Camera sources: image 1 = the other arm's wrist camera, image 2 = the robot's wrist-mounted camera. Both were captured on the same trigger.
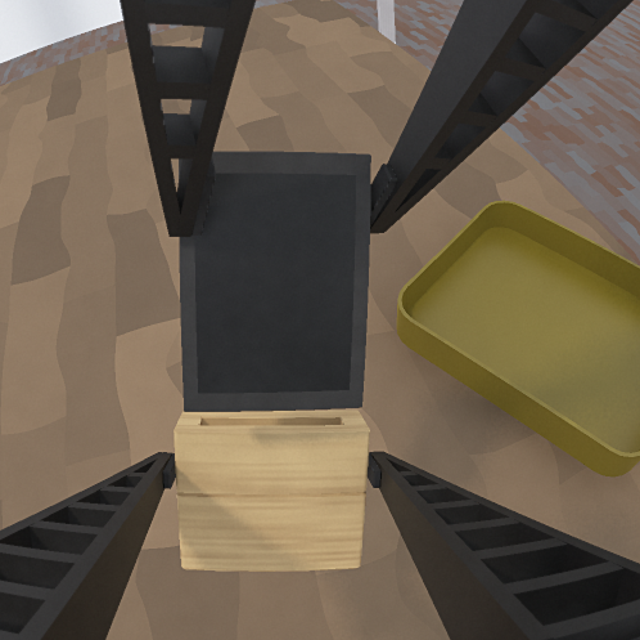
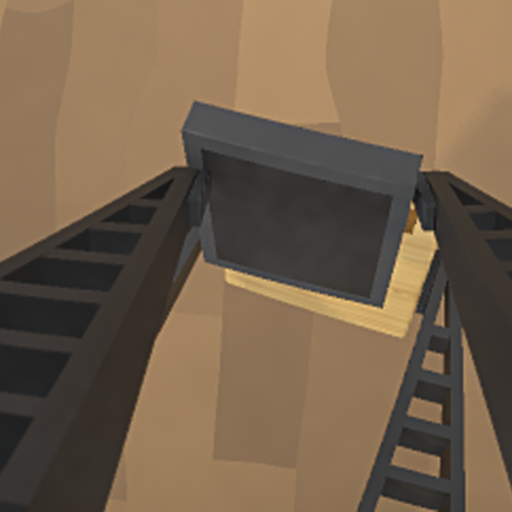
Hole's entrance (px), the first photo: (271, 421)
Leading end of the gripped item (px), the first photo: (273, 406)
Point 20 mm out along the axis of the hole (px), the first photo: (271, 360)
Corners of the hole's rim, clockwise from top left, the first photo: (202, 416), (340, 416), (343, 424), (199, 424)
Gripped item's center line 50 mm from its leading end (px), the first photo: (274, 201)
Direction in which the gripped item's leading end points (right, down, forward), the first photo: [0.00, 0.99, 0.16]
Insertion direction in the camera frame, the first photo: [0.00, 1.00, 0.06]
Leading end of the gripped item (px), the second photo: (296, 274)
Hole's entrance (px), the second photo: (336, 199)
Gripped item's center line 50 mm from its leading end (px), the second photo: (300, 174)
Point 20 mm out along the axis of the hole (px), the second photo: (342, 157)
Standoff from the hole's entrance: 15 mm
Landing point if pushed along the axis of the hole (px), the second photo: (293, 301)
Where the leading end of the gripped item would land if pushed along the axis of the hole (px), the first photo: (272, 462)
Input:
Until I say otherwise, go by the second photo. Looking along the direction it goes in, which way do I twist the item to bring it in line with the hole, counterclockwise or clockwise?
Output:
Twist it 4° clockwise.
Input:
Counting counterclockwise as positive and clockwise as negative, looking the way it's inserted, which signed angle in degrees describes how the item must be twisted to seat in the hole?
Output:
-4°
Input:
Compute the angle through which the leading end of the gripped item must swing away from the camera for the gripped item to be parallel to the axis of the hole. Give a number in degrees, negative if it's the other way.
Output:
-6
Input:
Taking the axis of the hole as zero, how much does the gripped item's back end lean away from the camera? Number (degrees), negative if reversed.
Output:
-6
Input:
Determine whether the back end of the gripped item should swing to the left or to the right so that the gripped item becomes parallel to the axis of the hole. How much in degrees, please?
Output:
Right, 1°
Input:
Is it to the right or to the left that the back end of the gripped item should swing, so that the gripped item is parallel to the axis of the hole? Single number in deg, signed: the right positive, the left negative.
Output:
1
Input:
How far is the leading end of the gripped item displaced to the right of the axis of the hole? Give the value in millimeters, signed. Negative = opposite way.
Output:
-8
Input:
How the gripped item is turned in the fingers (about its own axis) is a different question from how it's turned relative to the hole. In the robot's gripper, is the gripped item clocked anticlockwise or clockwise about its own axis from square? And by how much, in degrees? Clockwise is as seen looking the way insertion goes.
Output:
Clockwise, 15°
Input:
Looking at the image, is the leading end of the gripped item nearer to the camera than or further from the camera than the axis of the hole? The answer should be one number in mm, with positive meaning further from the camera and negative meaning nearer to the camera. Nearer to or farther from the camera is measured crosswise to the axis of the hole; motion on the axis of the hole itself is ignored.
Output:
-33
